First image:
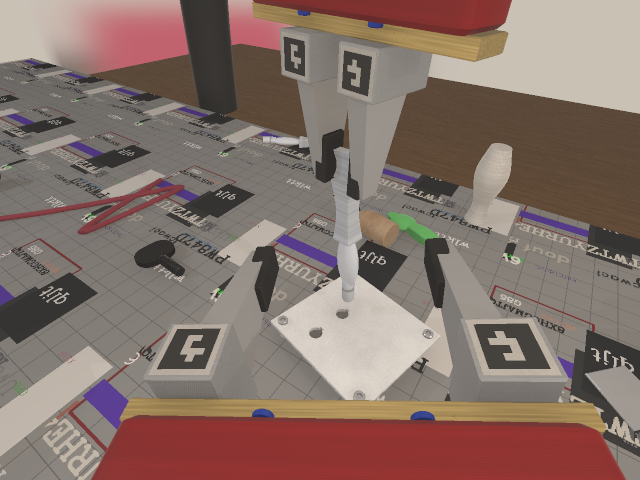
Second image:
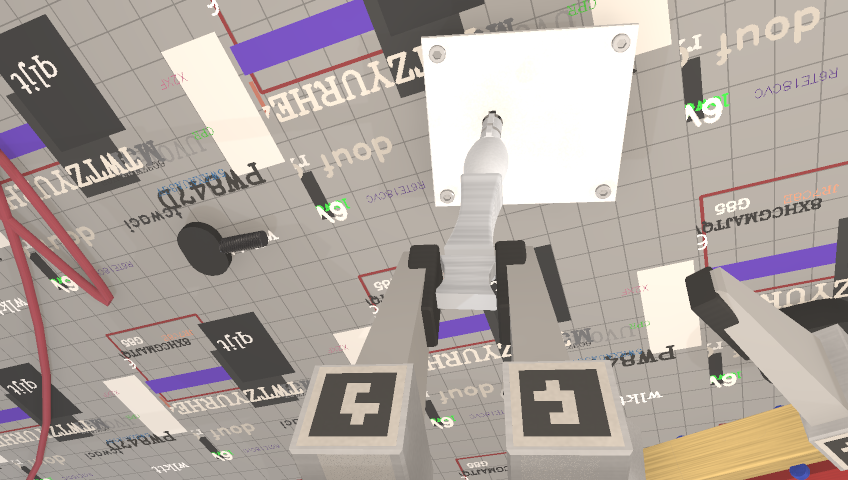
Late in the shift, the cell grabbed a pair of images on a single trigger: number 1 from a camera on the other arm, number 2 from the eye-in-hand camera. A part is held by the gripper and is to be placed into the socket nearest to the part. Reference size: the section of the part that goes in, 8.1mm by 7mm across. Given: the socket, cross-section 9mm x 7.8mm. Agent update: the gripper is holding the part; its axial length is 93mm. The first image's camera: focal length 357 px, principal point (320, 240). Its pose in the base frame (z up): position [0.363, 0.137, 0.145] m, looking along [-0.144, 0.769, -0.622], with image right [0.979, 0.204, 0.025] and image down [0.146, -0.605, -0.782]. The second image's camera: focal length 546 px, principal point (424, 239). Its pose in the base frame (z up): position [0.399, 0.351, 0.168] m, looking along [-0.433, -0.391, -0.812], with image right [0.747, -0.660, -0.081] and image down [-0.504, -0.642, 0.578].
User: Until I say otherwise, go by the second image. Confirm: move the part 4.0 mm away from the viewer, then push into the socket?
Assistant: No. Tilt the part's tail end 5° to the right, pivoting on its tip. Then make that move, and slide it straight in.
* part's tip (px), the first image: (348, 298)
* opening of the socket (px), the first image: (342, 313)
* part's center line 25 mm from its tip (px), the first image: (347, 266)
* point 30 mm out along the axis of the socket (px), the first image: (345, 278)
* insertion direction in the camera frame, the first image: [-0.03, 0.78, 0.62]
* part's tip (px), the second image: (492, 125)
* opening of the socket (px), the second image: (492, 123)
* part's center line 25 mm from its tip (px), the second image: (487, 158)
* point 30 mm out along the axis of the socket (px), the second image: (494, 159)
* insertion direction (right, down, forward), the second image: [0.08, -0.58, 0.81]
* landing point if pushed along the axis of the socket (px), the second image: (491, 113)
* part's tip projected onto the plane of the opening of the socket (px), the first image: (346, 310)
